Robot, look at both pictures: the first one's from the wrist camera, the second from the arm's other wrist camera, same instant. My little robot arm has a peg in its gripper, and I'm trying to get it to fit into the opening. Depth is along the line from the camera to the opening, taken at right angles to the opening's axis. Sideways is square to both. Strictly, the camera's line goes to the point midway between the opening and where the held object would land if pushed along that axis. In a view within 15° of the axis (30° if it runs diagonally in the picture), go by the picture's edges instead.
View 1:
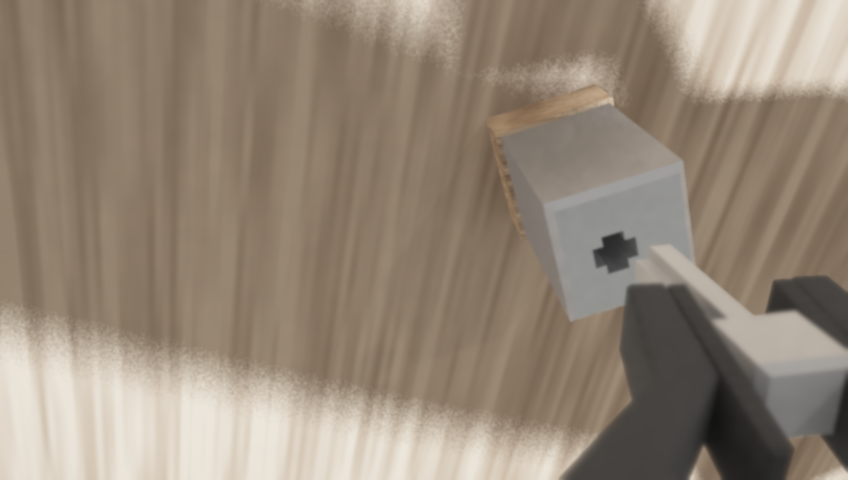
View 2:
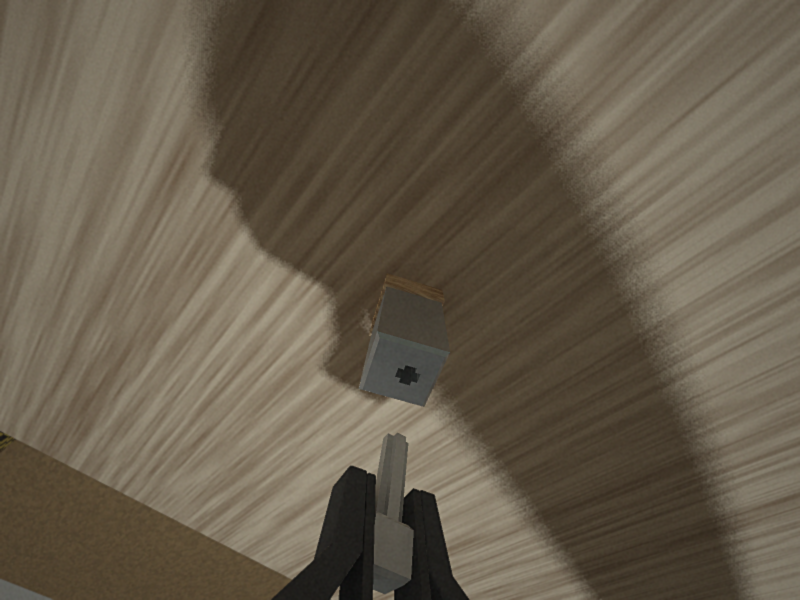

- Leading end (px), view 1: (657, 266)
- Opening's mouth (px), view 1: (615, 252)
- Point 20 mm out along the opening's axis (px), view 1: (659, 311)
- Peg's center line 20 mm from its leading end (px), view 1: (726, 332)
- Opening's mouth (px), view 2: (407, 375)
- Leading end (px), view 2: (395, 440)
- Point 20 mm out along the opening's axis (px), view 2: (406, 419)
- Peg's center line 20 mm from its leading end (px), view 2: (387, 508)
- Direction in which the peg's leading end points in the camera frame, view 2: [0.14, -0.50, 0.85]
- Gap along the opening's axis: 20.8 mm
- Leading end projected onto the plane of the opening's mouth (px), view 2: (398, 393)
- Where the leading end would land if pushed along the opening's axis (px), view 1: (610, 210)
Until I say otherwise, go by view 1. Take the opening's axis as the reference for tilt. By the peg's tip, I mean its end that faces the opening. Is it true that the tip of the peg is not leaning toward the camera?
Yes
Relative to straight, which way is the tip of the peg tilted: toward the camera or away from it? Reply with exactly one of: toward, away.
away
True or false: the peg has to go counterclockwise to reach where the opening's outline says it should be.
True.
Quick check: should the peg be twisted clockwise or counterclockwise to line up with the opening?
counterclockwise
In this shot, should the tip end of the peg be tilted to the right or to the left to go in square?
It should be tilted to the right.
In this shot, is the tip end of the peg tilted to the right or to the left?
It's tilted to the left.
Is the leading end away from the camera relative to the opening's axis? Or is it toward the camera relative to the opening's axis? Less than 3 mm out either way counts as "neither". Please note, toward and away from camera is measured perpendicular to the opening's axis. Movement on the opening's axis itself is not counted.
Toward
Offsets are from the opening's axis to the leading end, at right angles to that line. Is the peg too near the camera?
Yes
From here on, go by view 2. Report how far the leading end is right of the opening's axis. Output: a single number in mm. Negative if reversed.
-2.8
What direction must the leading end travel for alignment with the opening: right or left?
Right
